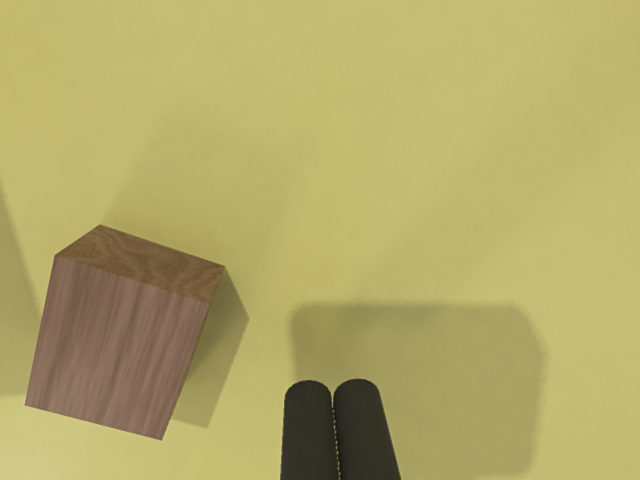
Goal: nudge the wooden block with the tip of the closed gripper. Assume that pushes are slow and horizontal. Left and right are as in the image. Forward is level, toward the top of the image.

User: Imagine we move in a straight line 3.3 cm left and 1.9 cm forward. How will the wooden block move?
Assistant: It slides, and turns counterclockwise by about 25° (seen from above).

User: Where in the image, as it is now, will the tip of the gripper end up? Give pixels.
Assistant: (156, 322)

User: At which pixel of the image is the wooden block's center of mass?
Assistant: (130, 331)

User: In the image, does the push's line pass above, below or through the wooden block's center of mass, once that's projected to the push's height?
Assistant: Above it
